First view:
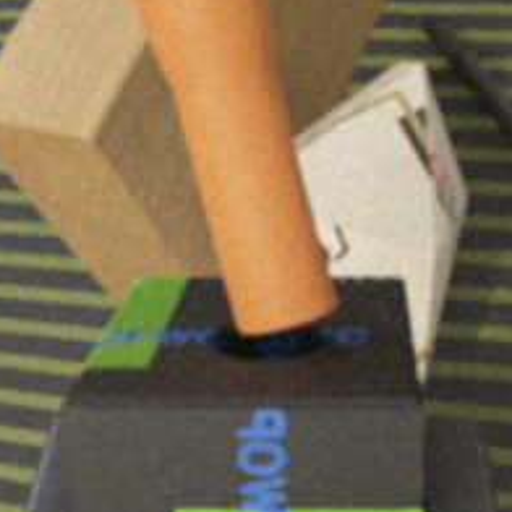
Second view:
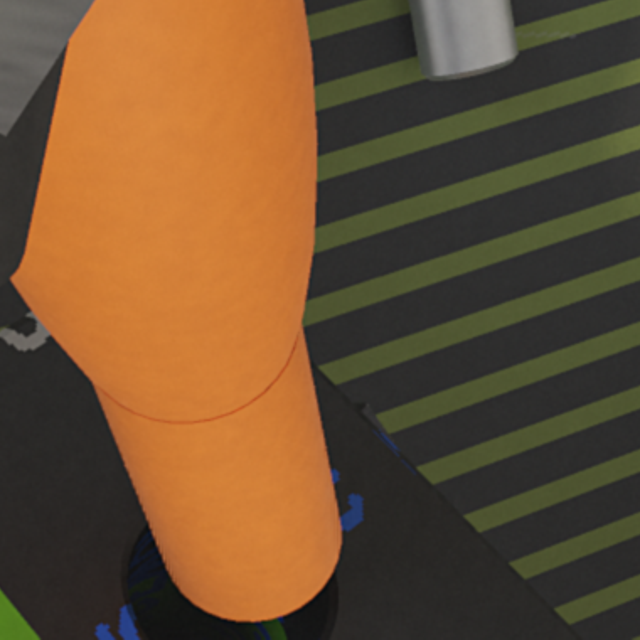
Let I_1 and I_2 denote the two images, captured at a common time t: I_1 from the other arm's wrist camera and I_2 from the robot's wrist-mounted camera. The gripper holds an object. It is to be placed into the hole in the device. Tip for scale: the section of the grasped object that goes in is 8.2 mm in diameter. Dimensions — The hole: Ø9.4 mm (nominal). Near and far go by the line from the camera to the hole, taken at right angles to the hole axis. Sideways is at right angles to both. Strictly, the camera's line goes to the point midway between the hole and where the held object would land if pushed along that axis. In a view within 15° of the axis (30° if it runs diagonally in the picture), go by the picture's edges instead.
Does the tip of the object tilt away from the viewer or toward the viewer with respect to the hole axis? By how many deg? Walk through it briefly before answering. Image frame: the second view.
Tip at (250, 537)
30 mm back along its center line: (143, 170)
If it were straight, that would be at (427, 146)
The difference has a component of 108.6 px toward the viewer
At about 23.92 px/mm, that's 108.6 / 23.92 = 4.5 mm
Its tail end leans asin(4.5 / 30) = 9° that way, so its tip points away from the viewer
Answer: Away, 9 degrees

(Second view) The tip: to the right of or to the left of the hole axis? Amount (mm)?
0.0 mm

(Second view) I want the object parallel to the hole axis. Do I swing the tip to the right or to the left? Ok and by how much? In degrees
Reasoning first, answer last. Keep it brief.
Tip at (250, 537)
30 mm back along its center line: (143, 170)
If it were straight, that would be at (427, 146)
The difference has a component of 246.6 px to the left
At about 30.81 px/mm, that's 246.6 / 30.81 = 8.0 mm
Its tail end leans asin(8.0 / 30) = 15° that way, so its tip points to the right
Answer: Left, 15 degrees

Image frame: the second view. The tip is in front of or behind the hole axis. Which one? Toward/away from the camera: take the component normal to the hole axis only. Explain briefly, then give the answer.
The second view: tip at (250, 537), hole at (229, 582)
The first view: tip at (289, 318), hole at (267, 337)
Let g be the gap along the axis, d the offset away from the second view's camera, and s the offset to the right in the second view
s ≈ 0.0 mm
In the second view it looks 2.2 mm out along the axis: 0.44 g + 0.9 d = 2.2
In the first view it looks 1.5 mm out along the axis: 0.93 g + 0.12 d - 0.33 s = 1.5
Solving: g = 1.4 mm, d = 1.8 mm
Answer: Behind
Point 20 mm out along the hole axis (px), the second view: (328, 363)
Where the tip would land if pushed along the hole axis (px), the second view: (245, 550)
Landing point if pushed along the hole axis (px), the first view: (289, 334)

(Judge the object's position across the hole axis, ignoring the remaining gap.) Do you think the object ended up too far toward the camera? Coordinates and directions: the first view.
No
